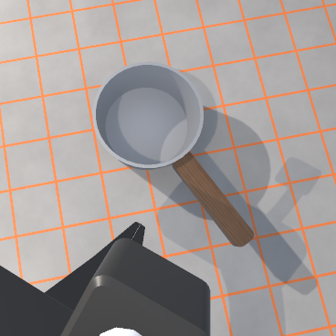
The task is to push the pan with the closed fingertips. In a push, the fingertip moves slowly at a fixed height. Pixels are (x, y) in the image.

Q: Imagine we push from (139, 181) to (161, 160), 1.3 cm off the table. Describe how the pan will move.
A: It slides, and turns counterclockwise by about 10° (seen from above).
